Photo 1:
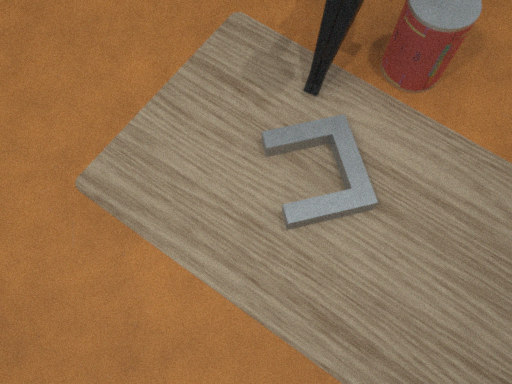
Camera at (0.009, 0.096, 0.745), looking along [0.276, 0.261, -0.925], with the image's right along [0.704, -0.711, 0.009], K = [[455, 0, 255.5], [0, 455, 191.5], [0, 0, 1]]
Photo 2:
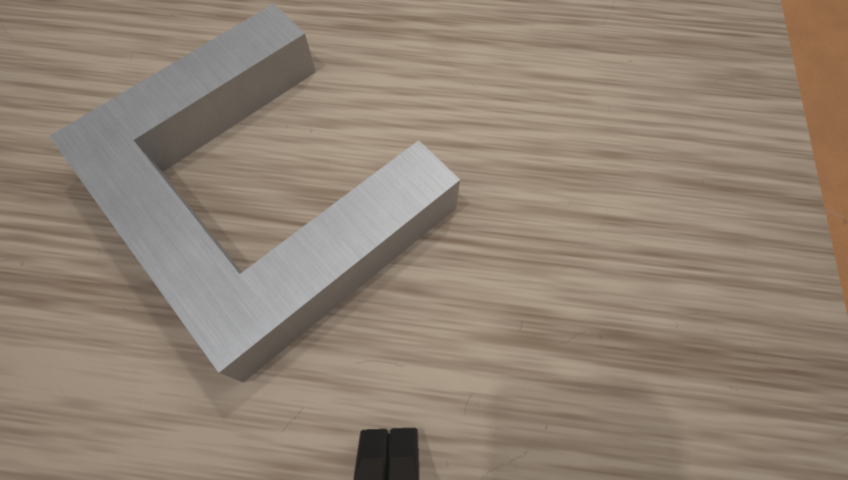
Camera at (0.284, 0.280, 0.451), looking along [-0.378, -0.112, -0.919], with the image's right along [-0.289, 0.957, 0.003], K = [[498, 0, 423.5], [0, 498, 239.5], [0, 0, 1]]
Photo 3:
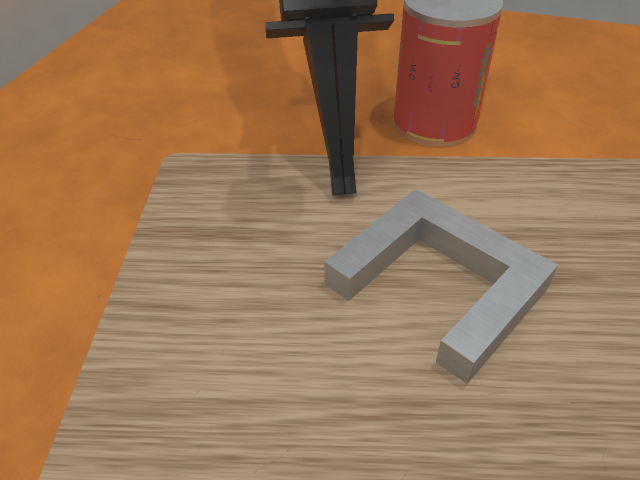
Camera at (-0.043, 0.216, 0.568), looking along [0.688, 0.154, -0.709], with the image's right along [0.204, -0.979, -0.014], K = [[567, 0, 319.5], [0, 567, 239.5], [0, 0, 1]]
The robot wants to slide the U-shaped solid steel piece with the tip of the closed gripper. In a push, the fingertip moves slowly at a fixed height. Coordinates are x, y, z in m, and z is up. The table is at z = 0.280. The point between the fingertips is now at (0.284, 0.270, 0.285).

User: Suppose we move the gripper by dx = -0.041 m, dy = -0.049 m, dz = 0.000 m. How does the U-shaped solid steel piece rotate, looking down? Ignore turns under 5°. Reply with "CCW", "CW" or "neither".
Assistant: neither

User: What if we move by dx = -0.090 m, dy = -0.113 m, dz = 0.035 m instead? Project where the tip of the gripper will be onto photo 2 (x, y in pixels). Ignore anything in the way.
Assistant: (150, 62)

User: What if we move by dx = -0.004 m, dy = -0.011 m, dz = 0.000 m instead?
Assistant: (362, 420)
